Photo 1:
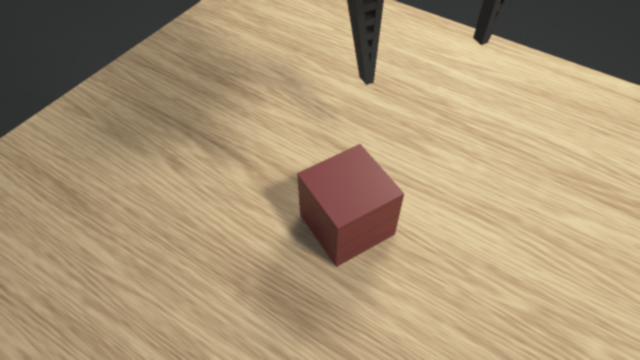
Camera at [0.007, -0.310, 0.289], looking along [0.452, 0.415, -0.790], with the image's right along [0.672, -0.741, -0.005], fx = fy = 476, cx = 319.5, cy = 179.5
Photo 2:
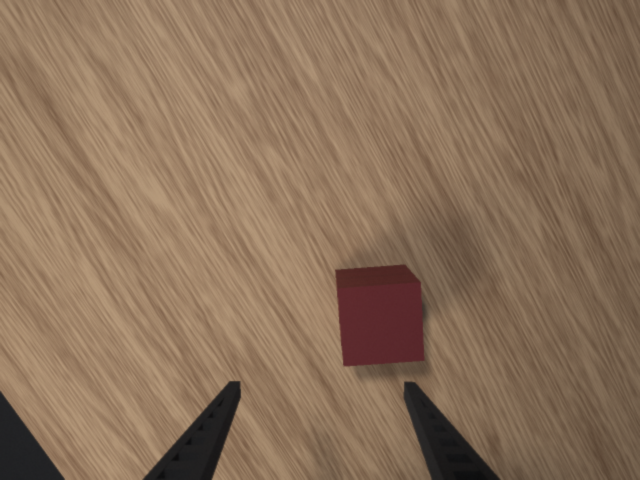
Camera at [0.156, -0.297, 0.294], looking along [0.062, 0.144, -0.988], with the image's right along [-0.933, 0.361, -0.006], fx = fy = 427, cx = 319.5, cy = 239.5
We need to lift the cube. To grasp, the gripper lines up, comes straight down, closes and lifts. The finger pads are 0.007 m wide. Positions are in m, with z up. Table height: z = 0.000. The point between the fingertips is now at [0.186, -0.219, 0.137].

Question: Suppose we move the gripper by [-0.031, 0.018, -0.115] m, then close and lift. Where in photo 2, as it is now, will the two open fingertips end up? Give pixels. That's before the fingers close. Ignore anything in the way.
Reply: [326, 309] and [424, 310]

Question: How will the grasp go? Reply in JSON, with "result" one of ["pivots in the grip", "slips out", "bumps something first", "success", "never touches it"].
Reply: {"result": "success"}

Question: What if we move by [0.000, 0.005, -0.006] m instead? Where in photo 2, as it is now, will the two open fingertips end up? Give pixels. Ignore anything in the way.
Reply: [248, 392] and [405, 393]

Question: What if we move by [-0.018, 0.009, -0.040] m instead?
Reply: [297, 352] and [429, 352]

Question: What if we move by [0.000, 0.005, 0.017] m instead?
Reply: [236, 425] and [417, 426]

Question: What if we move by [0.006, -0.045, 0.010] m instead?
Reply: [170, 299] and [351, 300]
